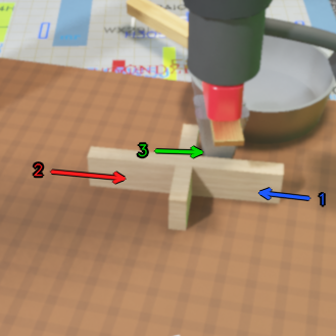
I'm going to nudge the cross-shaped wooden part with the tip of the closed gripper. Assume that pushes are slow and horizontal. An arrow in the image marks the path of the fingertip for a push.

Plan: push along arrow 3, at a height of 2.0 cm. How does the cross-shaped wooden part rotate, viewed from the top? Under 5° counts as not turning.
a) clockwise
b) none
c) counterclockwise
a

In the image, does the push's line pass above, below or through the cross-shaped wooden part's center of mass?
Above it

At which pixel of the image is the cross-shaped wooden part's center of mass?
[184, 174]

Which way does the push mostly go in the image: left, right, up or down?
right

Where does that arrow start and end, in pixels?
From [156, 150] to [200, 152]
